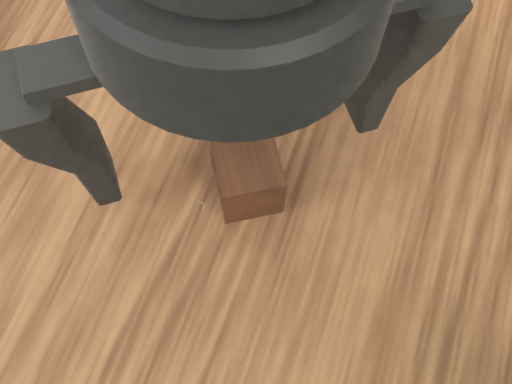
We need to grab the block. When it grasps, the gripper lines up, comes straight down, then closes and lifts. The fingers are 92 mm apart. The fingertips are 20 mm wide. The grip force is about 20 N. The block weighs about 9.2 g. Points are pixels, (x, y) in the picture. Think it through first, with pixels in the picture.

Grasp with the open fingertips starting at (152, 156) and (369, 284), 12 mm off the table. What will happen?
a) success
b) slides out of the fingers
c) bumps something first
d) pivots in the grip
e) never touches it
Way in: clear.
The fingers overlap it by 12 mm from their tips.
They meet a corner or a slope.
That's too steep for friction to hold.
Answer: b
